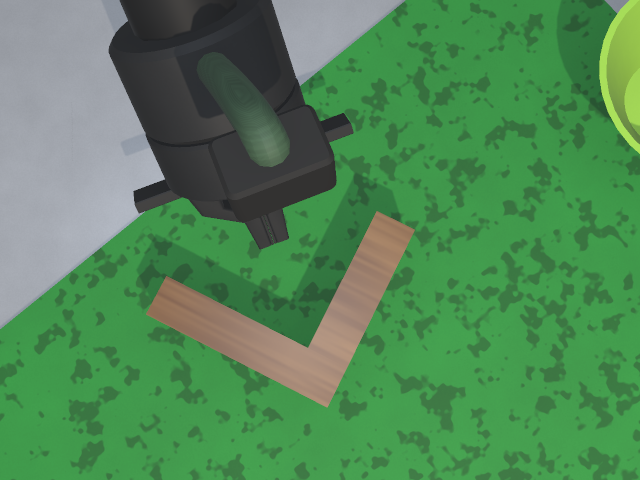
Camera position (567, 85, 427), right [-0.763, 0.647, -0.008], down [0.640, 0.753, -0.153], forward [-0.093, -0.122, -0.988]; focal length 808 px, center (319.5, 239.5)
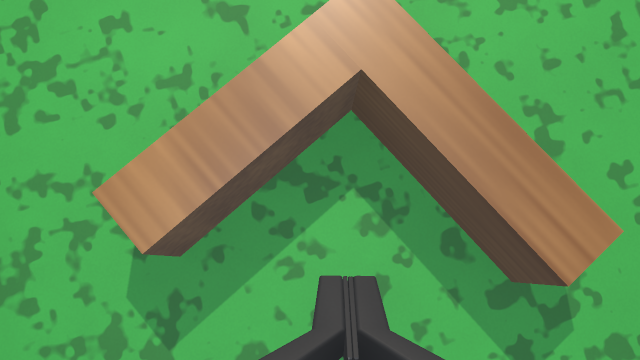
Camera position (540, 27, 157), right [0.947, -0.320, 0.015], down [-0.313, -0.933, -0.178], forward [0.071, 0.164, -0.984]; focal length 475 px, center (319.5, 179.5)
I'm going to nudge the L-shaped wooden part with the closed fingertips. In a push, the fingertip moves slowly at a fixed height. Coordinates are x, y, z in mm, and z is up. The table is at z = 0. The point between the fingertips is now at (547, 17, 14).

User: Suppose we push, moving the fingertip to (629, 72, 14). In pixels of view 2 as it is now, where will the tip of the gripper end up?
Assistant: (529, 42)

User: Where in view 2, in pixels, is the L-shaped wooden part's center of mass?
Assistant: (356, 140)

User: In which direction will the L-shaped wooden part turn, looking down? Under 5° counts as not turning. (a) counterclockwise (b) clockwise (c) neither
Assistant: a
